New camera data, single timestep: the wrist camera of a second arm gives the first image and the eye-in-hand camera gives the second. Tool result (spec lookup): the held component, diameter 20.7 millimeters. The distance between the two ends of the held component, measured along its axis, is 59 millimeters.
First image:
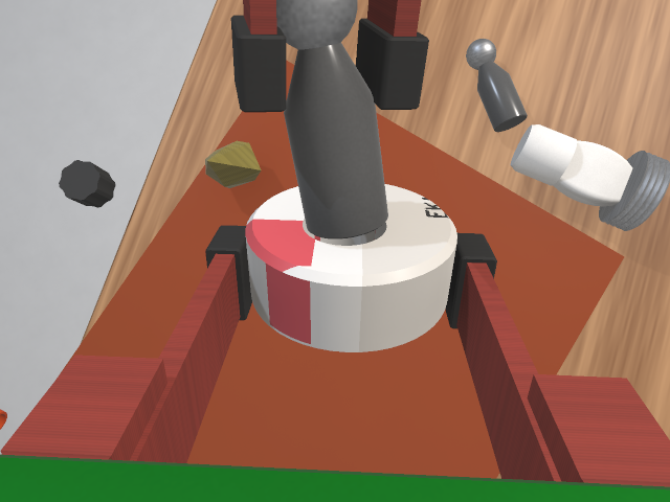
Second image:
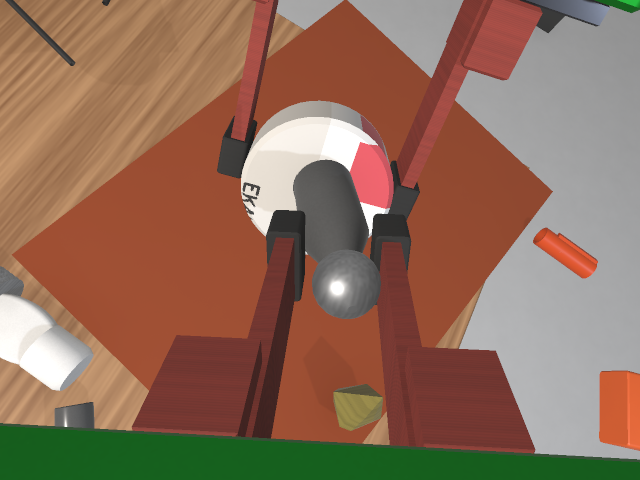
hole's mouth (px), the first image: (344, 224)
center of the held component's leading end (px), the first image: (347, 221)
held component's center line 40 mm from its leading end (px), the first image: (320, 53)
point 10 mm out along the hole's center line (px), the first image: (345, 188)
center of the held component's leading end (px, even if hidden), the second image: (323, 185)
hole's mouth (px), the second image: (323, 188)
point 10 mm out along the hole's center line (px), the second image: (322, 201)
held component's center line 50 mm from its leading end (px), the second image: (346, 285)
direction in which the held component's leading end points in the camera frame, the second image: [-0.12, -0.63, 0.77]
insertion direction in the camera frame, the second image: [0.02, -0.53, 0.85]
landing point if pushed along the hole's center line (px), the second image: (323, 182)
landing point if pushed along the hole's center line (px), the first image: (347, 228)
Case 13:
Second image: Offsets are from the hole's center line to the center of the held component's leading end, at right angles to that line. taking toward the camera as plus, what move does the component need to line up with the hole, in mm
-2.4 mm
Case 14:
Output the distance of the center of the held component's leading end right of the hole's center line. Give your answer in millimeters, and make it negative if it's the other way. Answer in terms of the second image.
-0.1
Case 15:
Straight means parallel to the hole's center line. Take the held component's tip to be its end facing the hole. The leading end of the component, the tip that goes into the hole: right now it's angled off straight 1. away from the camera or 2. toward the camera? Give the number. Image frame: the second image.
2
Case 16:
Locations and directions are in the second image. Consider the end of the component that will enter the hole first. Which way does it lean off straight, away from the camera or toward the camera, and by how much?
Toward the camera, 7°
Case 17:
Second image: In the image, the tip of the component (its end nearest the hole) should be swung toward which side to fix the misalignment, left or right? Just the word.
right
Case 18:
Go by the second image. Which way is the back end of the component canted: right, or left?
It's canted right.
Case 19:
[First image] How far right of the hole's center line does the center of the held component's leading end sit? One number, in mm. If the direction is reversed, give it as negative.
0.7
